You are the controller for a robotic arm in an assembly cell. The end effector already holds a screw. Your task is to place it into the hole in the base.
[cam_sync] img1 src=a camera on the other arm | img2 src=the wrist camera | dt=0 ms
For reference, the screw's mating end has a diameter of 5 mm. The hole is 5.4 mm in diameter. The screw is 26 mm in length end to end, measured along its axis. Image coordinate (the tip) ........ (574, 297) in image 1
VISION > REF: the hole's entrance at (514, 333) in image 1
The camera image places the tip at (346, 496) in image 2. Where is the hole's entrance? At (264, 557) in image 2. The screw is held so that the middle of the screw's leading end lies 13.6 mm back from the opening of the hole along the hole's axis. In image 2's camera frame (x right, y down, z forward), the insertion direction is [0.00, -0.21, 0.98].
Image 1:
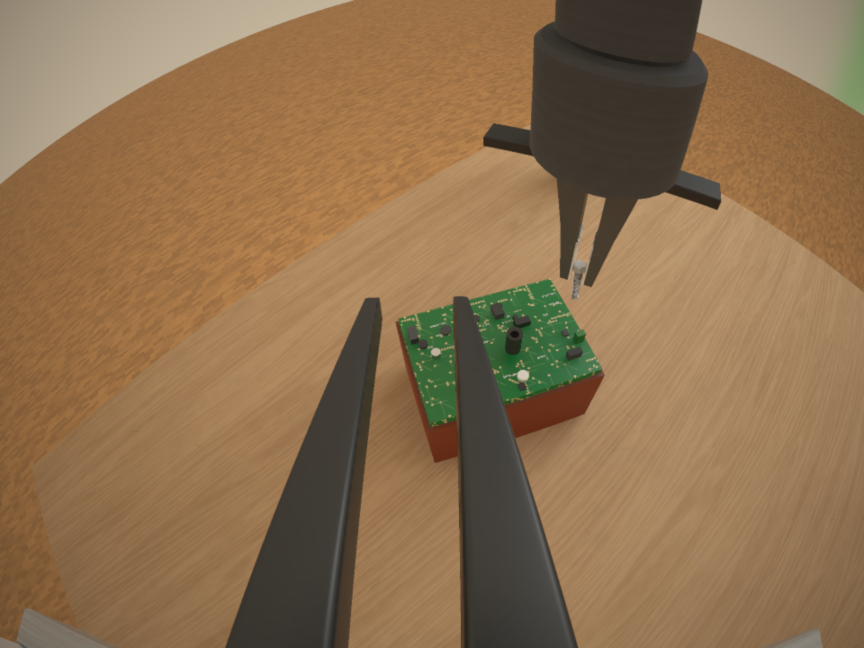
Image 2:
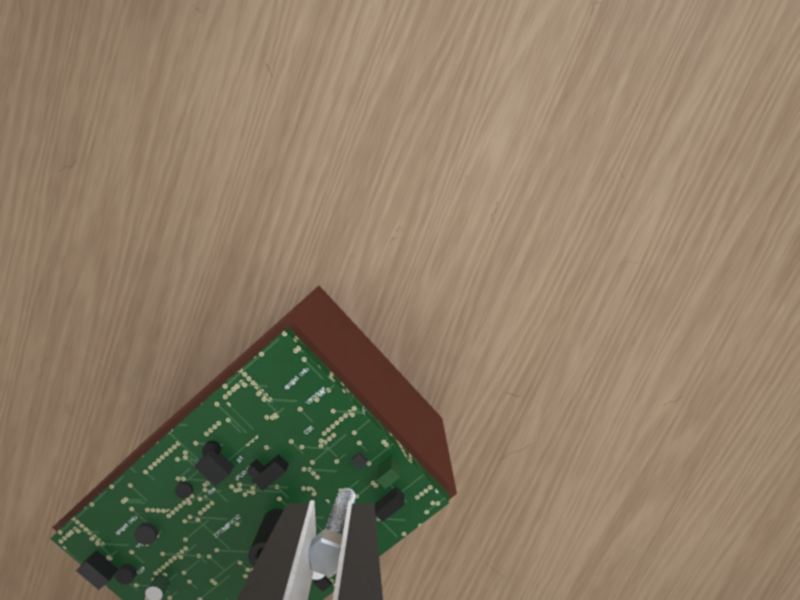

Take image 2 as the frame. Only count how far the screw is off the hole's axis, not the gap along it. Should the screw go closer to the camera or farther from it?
Farther
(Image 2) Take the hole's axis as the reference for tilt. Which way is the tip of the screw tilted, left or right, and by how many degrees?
Right, 5 degrees
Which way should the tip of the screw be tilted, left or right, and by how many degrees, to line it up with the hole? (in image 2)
Left, 5 degrees
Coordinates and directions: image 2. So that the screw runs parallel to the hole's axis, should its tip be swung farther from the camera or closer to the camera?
closer
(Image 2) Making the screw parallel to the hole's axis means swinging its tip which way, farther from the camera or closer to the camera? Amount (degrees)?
5 degrees closer
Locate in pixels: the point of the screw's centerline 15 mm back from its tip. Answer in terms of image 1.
(577, 278)
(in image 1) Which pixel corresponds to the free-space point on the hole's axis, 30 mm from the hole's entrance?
(519, 302)
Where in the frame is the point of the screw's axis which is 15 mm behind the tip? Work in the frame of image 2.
(335, 528)
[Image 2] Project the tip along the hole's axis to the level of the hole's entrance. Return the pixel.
(351, 468)
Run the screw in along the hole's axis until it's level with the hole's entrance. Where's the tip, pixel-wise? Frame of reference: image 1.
(570, 310)
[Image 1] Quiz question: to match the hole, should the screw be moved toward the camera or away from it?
Toward it
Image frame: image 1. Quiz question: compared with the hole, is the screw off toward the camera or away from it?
Away from it
